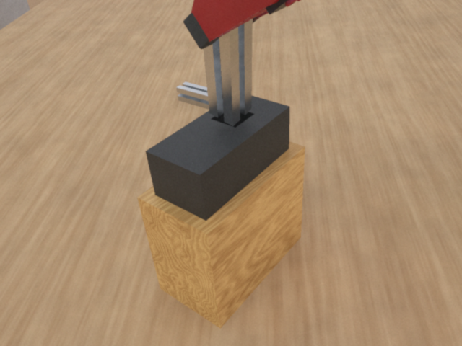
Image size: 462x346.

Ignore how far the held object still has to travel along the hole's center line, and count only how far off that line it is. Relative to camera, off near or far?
Near
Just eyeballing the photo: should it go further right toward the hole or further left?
It should go further right.
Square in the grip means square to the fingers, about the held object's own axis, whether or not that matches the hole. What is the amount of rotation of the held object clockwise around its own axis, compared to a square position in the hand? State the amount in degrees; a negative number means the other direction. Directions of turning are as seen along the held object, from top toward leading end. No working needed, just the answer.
-1
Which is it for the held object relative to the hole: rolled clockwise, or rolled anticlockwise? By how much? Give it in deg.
1° clockwise
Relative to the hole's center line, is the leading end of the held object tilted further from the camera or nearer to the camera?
further
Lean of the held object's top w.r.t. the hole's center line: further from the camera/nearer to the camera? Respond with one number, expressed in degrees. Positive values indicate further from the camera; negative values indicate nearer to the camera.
-17
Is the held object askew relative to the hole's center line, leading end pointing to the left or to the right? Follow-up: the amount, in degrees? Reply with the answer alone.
1° left
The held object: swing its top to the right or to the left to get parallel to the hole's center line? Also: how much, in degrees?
1° left
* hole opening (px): x=232, y=116
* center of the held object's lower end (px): x=230, y=110
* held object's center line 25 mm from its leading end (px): x=229, y=82
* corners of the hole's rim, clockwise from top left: x=210, y=119, x=230, y=106, x=254, y=113, x=235, y=127
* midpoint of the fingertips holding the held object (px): x=218, y=23
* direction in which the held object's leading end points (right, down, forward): [0.03, 0.59, 0.80]
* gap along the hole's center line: 6.9 mm
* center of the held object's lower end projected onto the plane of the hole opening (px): x=231, y=119
